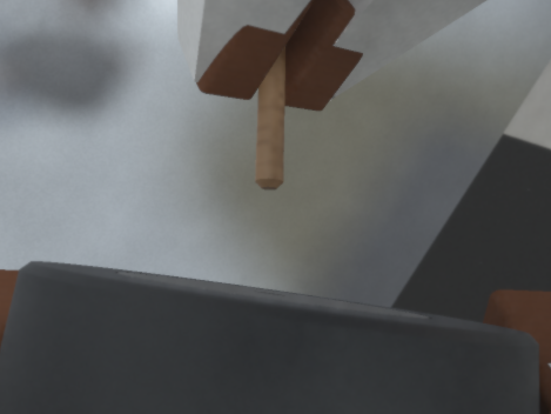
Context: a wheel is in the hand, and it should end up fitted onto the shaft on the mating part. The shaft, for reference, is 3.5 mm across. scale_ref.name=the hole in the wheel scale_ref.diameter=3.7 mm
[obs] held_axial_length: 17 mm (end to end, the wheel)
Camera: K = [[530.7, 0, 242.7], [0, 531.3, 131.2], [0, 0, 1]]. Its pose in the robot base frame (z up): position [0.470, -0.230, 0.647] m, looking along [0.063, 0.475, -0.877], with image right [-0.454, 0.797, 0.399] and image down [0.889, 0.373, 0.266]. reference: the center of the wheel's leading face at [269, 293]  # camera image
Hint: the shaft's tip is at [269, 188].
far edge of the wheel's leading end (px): [270, 289]
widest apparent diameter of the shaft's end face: 15 px
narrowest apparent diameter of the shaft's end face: 3 px
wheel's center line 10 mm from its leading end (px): [258, 385]
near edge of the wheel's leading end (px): [268, 303]
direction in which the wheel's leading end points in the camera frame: [0.14, -0.96, 0.26]
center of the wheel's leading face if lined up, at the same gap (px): [266, 292]
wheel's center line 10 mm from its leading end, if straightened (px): [267, 387]
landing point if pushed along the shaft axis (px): [272, 190]
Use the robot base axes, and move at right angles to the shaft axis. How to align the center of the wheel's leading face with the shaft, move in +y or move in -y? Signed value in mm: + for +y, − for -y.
-0.9
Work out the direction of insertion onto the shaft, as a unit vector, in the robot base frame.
[-0.84, -0.16, -0.52]
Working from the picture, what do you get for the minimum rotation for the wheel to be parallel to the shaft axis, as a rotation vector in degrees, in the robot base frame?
[0, -6, 2]
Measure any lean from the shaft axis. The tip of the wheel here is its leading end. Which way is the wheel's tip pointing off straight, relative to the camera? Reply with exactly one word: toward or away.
toward
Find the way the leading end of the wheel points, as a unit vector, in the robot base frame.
[-0.90, -0.13, -0.43]
